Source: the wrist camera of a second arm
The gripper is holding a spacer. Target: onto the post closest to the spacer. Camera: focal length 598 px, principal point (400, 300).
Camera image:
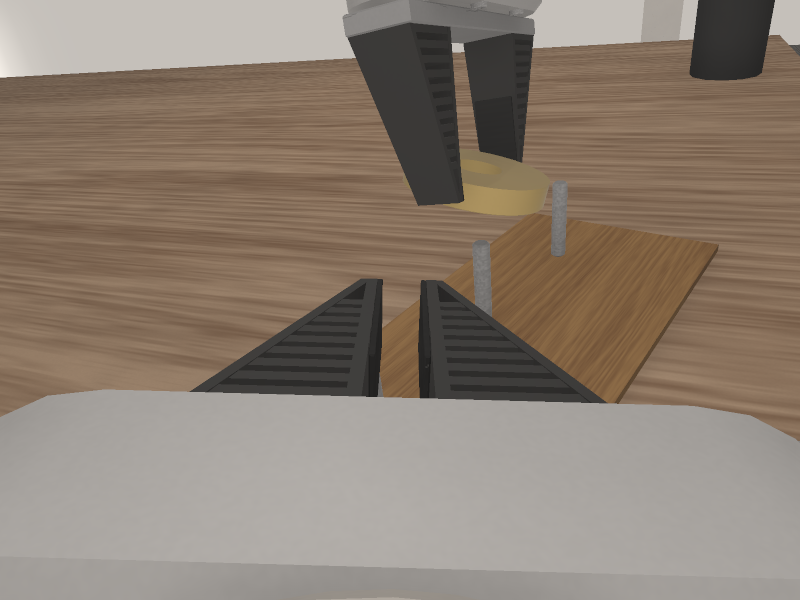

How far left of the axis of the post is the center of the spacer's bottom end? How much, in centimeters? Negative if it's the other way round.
+0.2
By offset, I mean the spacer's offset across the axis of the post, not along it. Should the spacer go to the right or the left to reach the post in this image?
The right
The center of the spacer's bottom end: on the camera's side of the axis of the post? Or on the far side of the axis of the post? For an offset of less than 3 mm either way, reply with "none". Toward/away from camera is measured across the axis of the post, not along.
none
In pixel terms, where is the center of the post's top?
(480, 242)
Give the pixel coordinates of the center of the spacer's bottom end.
(472, 190)
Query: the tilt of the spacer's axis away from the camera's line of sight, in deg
75°
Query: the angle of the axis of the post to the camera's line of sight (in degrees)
64°
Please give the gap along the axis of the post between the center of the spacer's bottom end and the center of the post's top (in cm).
2.1 cm
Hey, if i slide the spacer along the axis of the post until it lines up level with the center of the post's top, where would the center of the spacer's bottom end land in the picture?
(475, 241)
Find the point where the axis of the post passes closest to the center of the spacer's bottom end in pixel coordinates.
(478, 191)
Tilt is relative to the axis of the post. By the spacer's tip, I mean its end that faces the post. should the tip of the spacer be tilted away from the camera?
yes
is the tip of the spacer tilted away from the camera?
no
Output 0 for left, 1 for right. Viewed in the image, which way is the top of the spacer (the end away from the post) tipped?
1
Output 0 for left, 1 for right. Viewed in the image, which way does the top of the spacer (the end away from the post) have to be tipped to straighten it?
0
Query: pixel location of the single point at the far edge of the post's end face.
(480, 239)
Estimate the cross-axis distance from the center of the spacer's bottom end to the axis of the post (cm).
0.2 cm
